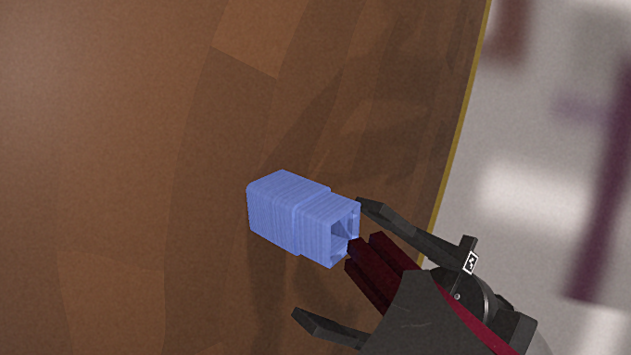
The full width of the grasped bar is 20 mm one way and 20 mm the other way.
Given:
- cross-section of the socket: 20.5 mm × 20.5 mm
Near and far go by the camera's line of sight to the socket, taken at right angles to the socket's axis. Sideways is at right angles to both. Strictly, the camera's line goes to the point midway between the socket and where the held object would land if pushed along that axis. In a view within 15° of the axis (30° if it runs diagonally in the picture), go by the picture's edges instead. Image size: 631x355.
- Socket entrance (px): x=344, y=235
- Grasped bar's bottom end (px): x=362, y=250
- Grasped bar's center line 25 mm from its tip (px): x=392, y=282
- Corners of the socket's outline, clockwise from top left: x=333, y=227, x=356, y=210, x=354, y=242, x=332, y=260
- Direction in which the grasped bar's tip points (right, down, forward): [-0.59, -0.39, 0.71]
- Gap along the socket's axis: 0.98 cm
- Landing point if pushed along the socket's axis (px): x=346, y=243
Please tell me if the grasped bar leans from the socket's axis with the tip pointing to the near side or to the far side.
Far side
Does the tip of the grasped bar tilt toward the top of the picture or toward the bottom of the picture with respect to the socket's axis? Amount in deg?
Up, 20°
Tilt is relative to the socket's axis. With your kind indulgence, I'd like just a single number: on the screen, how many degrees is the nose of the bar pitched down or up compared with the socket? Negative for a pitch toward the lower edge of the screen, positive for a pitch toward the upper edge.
+20°
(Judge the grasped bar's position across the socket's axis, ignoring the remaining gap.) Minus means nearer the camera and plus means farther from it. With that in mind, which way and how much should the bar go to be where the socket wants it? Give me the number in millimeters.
-5.6 mm
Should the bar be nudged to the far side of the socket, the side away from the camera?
No
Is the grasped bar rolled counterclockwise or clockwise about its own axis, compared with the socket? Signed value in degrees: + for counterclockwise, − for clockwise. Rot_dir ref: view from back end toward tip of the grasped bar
-1
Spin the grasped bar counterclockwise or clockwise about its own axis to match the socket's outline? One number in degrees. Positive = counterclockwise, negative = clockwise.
1
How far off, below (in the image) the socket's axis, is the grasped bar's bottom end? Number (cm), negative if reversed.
0.35
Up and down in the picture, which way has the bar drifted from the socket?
Down
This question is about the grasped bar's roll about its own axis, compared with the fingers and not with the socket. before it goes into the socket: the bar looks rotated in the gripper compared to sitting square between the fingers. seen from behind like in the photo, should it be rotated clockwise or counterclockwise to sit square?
counterclockwise
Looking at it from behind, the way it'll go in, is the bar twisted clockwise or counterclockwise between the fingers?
clockwise
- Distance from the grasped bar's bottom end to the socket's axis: 0.66 cm
